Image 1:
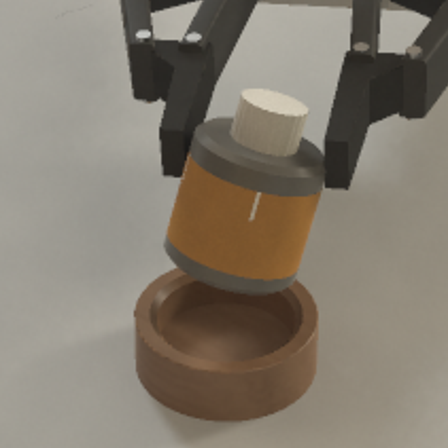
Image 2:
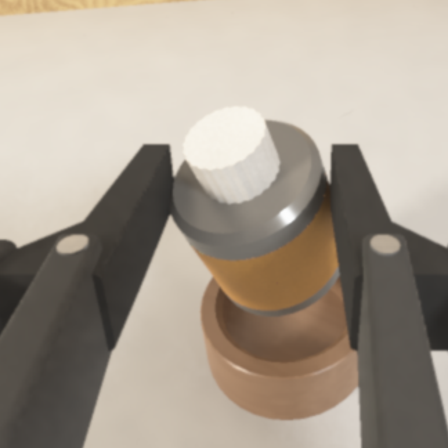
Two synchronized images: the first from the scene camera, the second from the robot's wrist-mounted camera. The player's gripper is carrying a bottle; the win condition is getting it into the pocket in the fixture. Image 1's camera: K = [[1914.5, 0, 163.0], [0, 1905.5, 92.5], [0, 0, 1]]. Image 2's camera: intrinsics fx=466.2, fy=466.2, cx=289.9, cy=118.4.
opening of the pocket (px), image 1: (226, 312)
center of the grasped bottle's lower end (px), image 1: (227, 266)
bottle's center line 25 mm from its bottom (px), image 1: (250, 186)
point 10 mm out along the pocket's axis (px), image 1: (226, 285)
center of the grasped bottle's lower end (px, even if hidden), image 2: (282, 254)
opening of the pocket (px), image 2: (286, 297)
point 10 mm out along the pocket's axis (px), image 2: (285, 273)
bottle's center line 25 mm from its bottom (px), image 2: (257, 204)
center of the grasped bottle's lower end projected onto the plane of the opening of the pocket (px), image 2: (285, 296)
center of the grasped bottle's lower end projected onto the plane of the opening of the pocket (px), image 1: (227, 313)

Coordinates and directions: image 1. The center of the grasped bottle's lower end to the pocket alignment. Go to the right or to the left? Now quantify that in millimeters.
0.3 mm left

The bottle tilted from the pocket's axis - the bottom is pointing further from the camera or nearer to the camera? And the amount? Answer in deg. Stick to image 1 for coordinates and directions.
13.7 degrees nearer

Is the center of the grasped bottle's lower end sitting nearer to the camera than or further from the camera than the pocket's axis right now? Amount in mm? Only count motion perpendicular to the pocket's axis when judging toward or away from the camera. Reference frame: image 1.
0.5 mm nearer
